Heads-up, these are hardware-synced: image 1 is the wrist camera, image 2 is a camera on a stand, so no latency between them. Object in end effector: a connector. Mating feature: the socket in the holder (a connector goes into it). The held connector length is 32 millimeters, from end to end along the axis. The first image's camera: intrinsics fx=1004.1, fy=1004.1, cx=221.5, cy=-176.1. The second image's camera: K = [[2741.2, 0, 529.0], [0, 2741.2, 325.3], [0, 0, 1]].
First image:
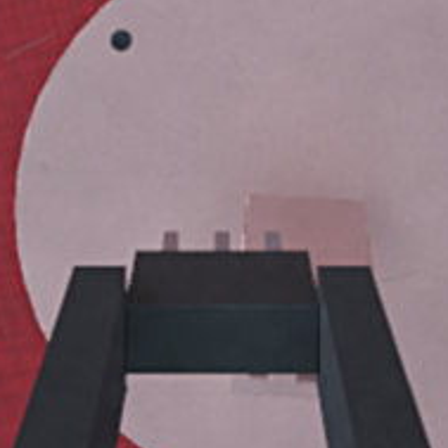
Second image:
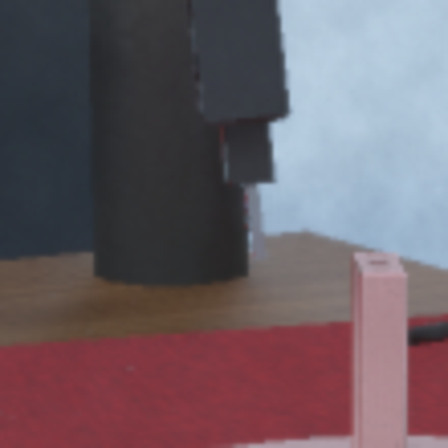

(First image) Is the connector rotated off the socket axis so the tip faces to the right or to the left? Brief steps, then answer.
Tip at (222,238)
30 mm back along its center line: (222,333)
If it were straight, that would be at (205,354)
The difference has a component of 15.3 px to the right
At about 7.69 px/mm, that's 15.3 / 7.69 = 2.0 mm
Its rear end leans asin(2.0 / 30) = 4° that way, so its tip points to the left
Answer: left
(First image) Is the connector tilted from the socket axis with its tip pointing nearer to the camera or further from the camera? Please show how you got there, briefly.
If it were straight, the connector would be seen about 28° from end-on
It's seen about 22° from end-on
Its rear end leans 28 - 22 = 6° nearer to the camera, so its tip points further from the camera
Answer: further
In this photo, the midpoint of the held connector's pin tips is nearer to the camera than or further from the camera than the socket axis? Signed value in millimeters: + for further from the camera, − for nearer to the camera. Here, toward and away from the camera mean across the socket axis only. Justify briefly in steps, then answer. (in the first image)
The first image: tip at (222,238), socket at (308,374)
The second image: tip at (258,254), socket at (379,262)
Let g be the gap along the axis, d the offset away from the first image's camera, and s the offset to the right in the first image
s ≈ -15.0 mm
In the first image it looks -18.8 mm out along the axis: 0.56 g + 0.83 d + 0.06 s = -18.8
In the second image it looks 1.5 mm out along the axis: 0.98 g + 0.01 d + 0.18 s = 1.5
Solving: g = 4.5 mm, d = -24.6 mm
Answer: -24.6
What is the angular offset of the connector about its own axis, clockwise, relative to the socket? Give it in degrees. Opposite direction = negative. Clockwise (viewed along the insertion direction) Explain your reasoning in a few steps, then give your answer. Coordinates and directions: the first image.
Across its tip, its midline runs from (164,238) to (279,238)
Matched to the socket, that would run from (164,236) to (279,239)
So it's rolled about 1° anticlockwise
Answer: -1
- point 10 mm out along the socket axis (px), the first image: (309,415)
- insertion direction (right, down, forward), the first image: [0.07, -0.10, 0.99]
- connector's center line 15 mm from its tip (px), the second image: (249,179)
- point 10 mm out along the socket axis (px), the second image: (379,214)
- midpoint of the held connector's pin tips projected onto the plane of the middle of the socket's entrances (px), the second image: (258,276)
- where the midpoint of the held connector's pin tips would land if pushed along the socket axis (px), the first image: (223,224)
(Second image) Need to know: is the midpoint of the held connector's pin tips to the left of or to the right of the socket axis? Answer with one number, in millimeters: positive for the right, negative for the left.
-24.3
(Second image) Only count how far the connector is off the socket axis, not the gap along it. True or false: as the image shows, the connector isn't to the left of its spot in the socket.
False
